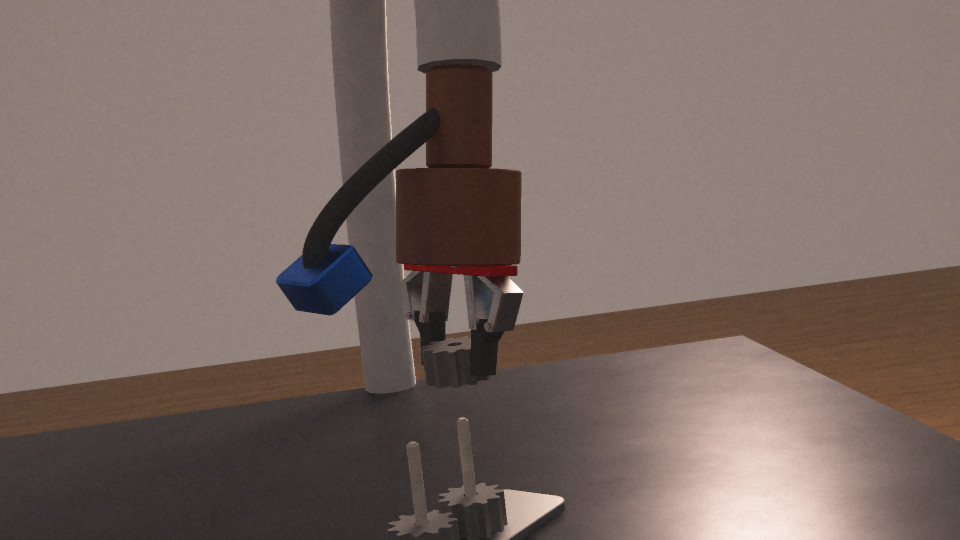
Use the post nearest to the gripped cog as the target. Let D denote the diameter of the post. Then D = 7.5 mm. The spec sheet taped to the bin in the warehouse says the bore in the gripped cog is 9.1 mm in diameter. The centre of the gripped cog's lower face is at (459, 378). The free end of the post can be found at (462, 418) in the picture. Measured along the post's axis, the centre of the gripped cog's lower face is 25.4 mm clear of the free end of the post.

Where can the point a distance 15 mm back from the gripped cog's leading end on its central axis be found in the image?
(456, 355)
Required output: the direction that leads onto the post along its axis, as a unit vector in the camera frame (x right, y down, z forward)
[0.11, 0.98, 0.14]
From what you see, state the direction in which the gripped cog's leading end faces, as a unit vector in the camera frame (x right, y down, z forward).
[0.13, 0.98, 0.16]
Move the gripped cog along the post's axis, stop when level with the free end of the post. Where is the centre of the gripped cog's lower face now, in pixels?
(463, 419)
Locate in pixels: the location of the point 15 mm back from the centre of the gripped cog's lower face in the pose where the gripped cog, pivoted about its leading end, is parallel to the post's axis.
(456, 355)
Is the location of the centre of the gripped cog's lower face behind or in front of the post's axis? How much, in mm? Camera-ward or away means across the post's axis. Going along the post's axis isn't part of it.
Unclear from this view: probably between 9.0 mm in front and 1.0 mm behind. A closer look or another angle would help.
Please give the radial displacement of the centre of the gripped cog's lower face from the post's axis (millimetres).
2.1
